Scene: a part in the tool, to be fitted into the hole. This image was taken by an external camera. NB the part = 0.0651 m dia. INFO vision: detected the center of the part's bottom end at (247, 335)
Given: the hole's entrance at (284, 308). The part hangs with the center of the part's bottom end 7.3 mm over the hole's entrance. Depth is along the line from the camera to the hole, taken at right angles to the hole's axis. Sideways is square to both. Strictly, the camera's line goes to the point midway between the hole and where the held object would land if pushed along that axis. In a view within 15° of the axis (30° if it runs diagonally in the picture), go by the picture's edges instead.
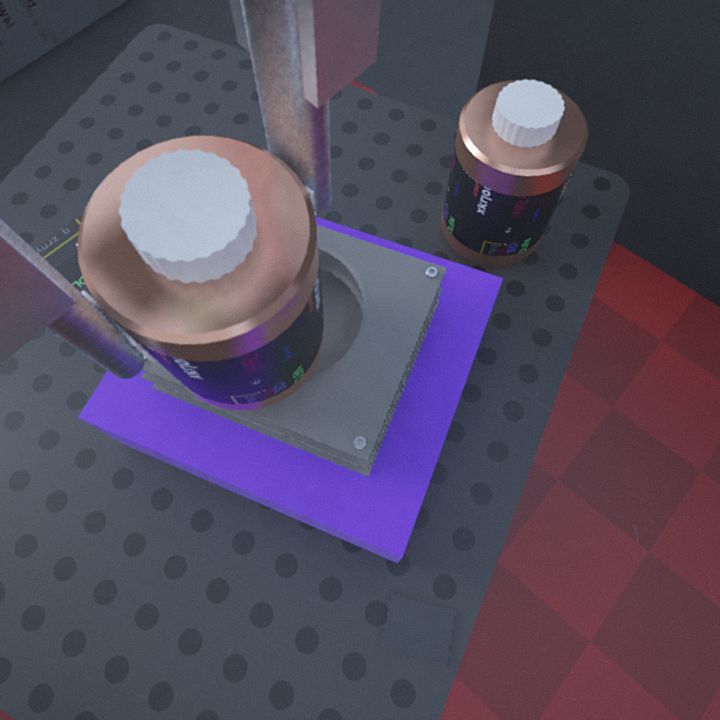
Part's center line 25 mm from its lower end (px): (236, 312)
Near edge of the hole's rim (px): (312, 375)
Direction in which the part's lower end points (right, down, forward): [-0.04, 0.30, 0.95]
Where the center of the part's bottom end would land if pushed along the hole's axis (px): (250, 342)
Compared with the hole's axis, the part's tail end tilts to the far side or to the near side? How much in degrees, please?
6 deg to the near side
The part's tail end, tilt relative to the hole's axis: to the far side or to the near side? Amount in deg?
6 deg to the near side
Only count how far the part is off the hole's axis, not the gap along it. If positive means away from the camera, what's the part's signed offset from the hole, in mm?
-10 mm
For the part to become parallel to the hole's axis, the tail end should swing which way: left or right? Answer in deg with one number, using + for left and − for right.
1
